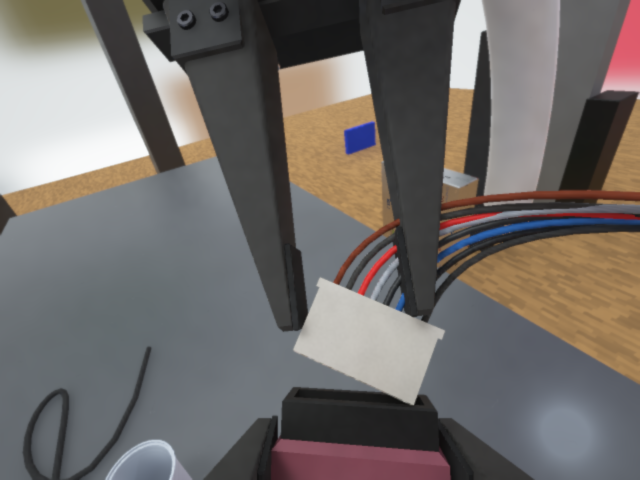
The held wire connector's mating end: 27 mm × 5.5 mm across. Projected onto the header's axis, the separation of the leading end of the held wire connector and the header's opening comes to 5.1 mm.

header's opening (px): (357, 396)
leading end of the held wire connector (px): (350, 374)
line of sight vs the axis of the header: 74 degrees
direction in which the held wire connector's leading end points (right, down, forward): [-0.39, 0.91, -0.13]
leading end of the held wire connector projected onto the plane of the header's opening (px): (350, 399)
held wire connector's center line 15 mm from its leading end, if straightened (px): (351, 304)
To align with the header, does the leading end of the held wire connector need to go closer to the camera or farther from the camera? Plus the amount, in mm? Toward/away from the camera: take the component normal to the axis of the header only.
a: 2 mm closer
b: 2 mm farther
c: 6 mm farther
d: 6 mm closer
b
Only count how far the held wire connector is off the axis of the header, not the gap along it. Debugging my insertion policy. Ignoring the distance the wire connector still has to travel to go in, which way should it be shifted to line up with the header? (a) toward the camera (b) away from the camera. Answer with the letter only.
b
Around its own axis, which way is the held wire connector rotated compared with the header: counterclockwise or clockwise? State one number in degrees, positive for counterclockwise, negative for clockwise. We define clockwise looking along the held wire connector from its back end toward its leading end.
5
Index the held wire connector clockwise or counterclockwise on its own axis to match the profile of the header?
clockwise
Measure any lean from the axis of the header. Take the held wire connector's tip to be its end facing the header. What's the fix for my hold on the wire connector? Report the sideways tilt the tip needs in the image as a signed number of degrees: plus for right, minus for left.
22°
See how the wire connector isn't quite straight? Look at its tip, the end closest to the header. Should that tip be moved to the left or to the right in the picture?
Right
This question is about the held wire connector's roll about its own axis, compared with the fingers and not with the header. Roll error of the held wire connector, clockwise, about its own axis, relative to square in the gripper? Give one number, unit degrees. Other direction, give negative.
-7
